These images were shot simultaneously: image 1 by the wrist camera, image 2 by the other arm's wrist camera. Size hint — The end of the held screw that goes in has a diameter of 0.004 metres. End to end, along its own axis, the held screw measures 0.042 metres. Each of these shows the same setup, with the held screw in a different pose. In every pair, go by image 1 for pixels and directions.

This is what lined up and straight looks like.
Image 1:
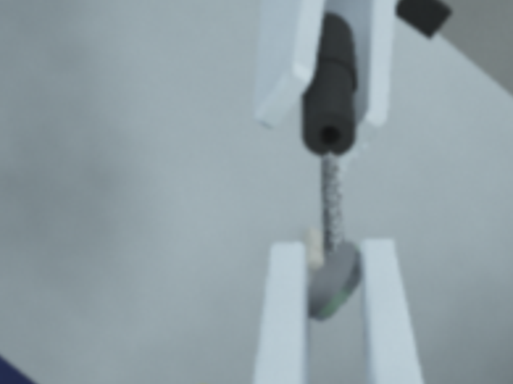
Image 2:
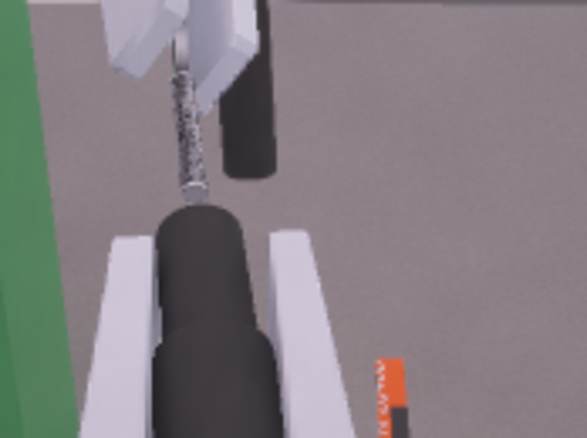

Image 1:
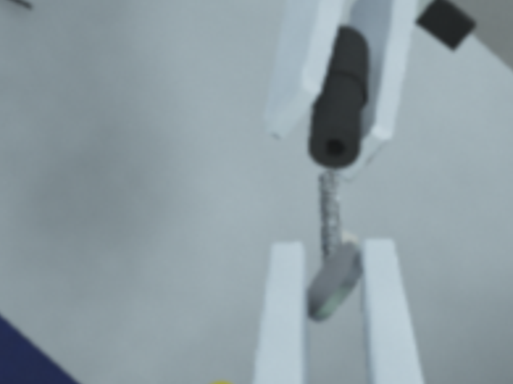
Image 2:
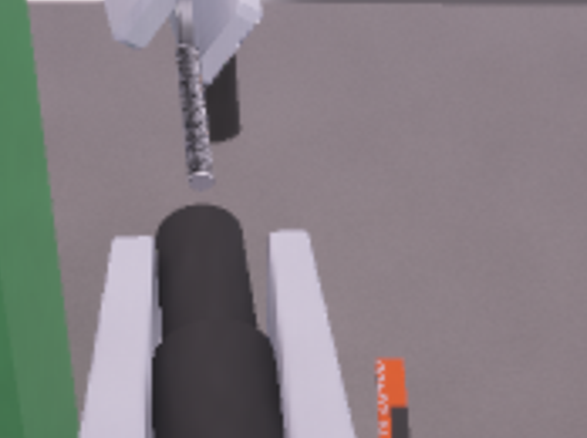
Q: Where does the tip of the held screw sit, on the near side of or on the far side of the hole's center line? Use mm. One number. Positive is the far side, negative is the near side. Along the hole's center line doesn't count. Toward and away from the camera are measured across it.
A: -0.7

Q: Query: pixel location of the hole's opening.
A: (334, 148)

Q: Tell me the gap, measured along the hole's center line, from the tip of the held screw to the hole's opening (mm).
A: 12.1 mm

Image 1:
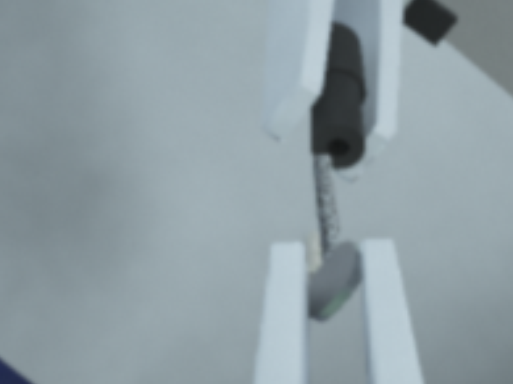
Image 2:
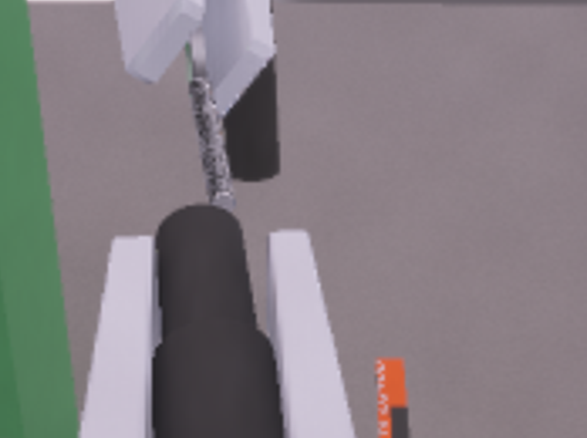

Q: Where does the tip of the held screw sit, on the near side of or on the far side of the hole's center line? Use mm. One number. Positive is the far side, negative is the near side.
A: -1.8

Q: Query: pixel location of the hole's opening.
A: (338, 147)

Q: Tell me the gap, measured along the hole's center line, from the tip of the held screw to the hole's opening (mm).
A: 7.7 mm

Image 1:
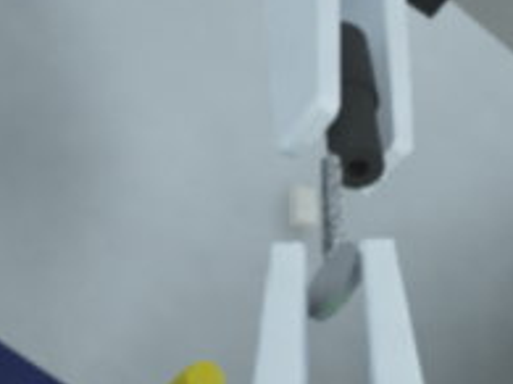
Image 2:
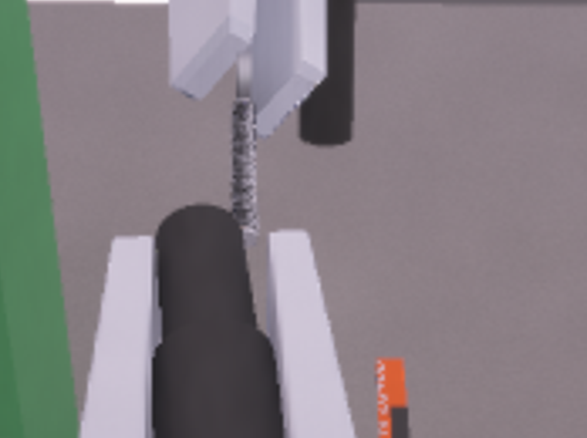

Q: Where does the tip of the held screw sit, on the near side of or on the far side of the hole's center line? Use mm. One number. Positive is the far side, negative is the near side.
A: -3.2

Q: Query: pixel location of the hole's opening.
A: (357, 168)

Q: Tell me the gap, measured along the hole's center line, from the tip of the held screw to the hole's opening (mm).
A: 0.3 mm

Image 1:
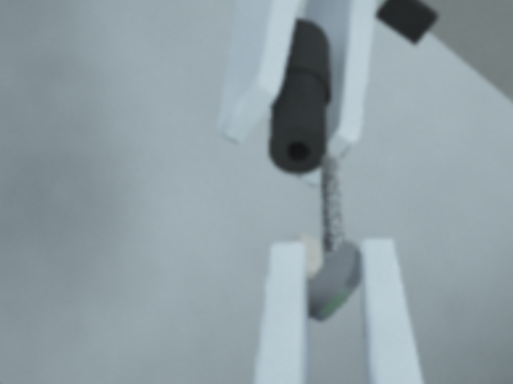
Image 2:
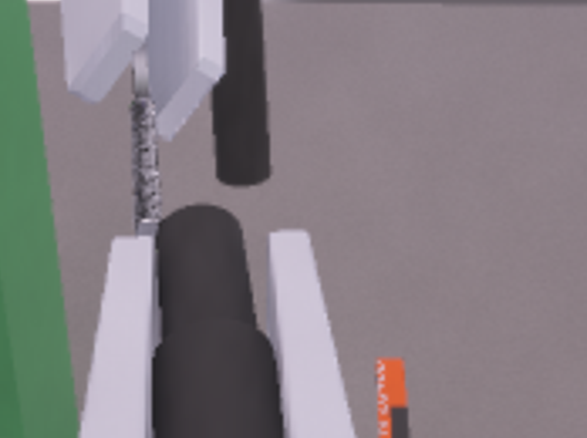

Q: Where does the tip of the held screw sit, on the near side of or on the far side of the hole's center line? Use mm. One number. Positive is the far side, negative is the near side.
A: 2.4

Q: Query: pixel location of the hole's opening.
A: (297, 151)

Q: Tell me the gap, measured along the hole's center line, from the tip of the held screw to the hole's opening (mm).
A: 0.2 mm

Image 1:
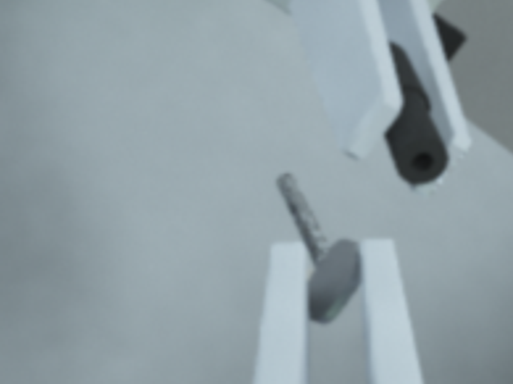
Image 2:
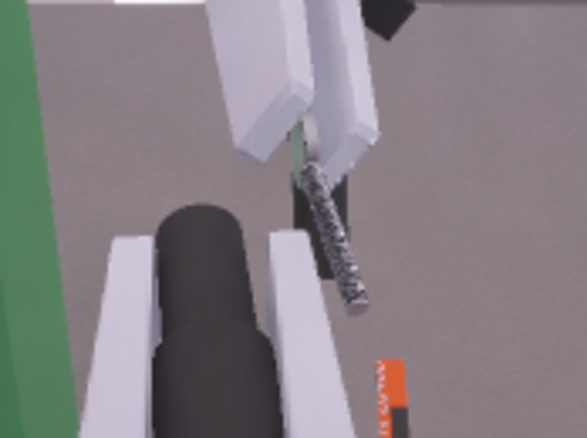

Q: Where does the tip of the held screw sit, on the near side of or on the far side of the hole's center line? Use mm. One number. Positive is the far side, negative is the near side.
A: -6.2

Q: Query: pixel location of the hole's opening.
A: (422, 162)

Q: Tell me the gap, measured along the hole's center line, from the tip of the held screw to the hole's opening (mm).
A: 1.2 mm
